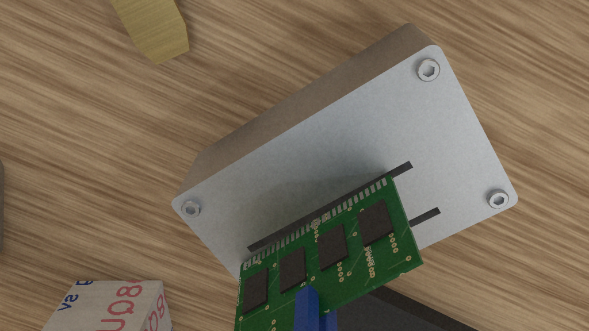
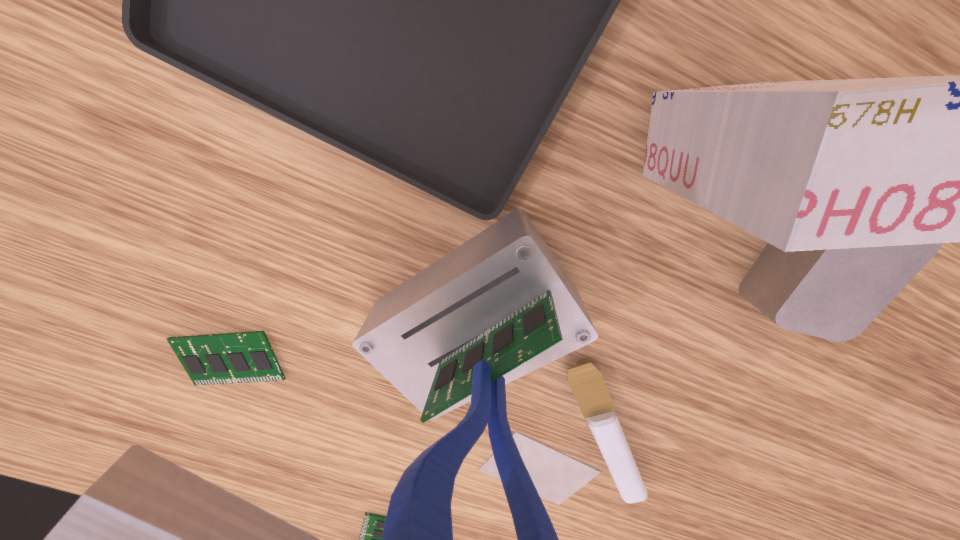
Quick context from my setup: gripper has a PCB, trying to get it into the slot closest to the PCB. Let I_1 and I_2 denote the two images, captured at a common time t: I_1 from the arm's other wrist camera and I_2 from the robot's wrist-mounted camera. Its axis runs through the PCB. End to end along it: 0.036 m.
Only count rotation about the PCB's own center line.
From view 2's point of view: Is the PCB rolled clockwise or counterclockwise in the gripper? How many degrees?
5° clockwise
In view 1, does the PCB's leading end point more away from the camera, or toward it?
Away
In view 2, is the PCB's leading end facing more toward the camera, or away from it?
Away
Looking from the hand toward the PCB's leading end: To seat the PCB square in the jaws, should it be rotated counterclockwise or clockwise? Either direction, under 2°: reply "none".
Counterclockwise
